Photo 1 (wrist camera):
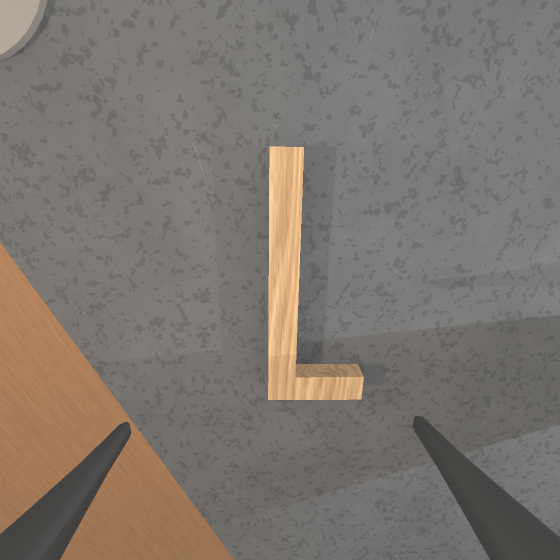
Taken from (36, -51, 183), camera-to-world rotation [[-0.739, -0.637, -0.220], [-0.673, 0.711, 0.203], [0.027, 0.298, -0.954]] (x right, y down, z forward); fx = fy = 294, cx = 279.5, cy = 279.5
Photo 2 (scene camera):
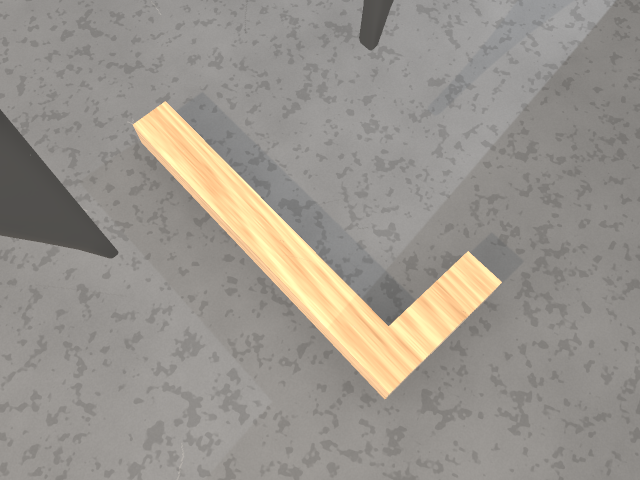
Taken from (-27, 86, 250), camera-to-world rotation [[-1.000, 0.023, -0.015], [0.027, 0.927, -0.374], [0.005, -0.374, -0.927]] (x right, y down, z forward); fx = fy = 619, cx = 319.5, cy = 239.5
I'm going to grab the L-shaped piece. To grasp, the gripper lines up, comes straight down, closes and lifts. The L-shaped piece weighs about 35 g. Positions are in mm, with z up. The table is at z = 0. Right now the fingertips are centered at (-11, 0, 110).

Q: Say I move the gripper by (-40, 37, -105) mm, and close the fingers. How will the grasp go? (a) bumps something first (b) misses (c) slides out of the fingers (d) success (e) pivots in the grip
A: a

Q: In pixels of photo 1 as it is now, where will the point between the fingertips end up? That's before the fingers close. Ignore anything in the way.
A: (280, 372)

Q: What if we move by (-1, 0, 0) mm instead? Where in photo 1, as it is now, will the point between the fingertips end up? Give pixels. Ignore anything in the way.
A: (275, 426)

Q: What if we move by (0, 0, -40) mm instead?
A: (273, 354)

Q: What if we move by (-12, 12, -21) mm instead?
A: (275, 419)

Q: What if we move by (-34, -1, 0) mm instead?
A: (352, 477)

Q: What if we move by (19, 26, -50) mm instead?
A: (206, 355)

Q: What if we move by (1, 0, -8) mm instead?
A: (271, 404)

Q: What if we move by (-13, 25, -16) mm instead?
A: (255, 451)

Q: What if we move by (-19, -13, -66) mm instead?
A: (316, 333)
